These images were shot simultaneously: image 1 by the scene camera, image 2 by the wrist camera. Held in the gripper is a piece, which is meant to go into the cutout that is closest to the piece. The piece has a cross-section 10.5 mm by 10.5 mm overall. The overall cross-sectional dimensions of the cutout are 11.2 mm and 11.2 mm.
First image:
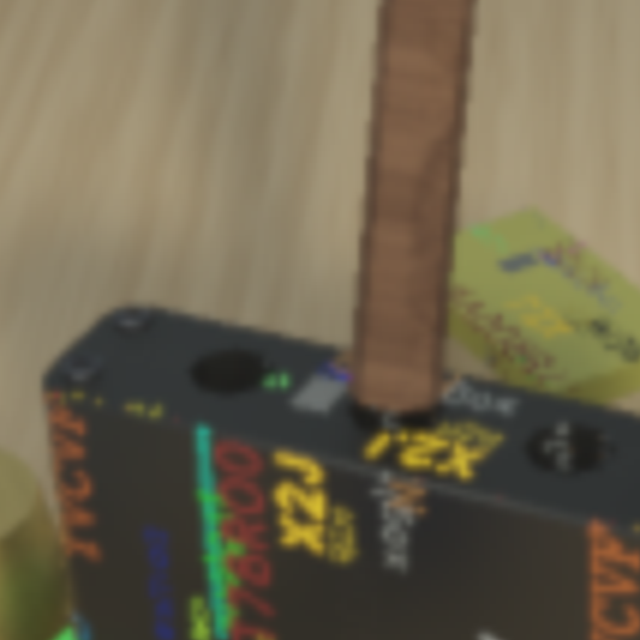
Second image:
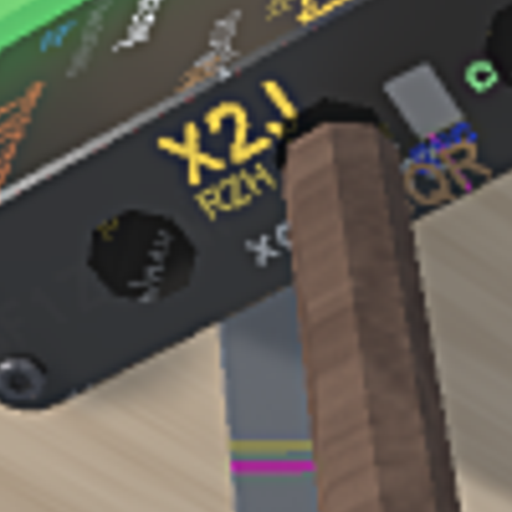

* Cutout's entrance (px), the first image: [396, 409]
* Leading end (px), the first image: [394, 394]
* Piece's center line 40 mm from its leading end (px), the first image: [422, 66]
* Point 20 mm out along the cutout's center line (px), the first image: [388, 265]
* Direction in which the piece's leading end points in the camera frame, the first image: [-0.08, 0.94, 0.32]
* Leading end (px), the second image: [341, 164]
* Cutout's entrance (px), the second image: [335, 153]
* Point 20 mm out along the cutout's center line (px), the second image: [322, 266]
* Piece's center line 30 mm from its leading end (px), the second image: [375, 409]
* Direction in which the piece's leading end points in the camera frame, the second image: [-0.14, -0.66, 0.74]
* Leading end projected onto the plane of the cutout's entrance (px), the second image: [342, 156]
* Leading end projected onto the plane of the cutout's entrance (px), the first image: [395, 406]
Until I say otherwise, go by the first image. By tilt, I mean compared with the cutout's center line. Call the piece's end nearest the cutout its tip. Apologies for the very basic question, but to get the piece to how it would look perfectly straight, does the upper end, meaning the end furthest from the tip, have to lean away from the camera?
No
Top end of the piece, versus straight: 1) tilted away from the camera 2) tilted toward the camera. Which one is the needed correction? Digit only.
2
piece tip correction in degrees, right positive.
7
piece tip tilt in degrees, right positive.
-7
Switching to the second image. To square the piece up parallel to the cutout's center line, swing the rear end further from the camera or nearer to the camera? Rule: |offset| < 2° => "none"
Nearer
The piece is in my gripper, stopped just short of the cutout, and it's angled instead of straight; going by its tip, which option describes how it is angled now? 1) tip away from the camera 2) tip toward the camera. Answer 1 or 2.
2
